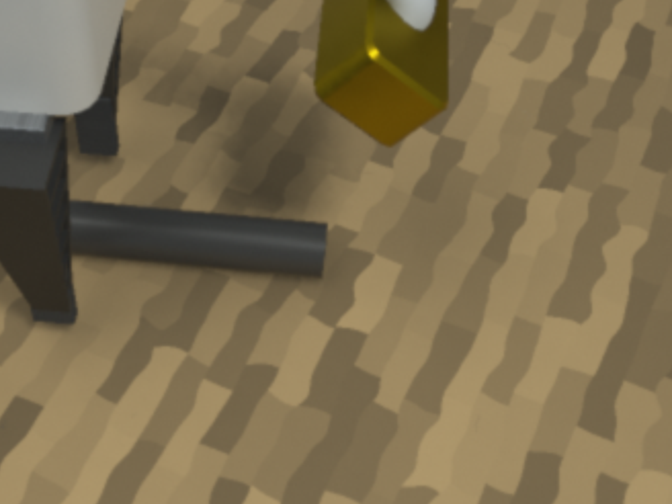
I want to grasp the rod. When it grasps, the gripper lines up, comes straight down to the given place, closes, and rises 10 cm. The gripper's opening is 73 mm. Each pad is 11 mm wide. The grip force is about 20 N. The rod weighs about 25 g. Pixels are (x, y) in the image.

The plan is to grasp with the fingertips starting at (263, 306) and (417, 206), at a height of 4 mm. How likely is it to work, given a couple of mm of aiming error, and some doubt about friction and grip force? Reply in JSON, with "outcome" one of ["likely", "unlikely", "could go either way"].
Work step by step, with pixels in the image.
Way in: clear.
The fingers overlap it by 16 mm from their tips.
They only catch its edge, so the first finger pushes it aside.
Answer: {"outcome": "unlikely"}
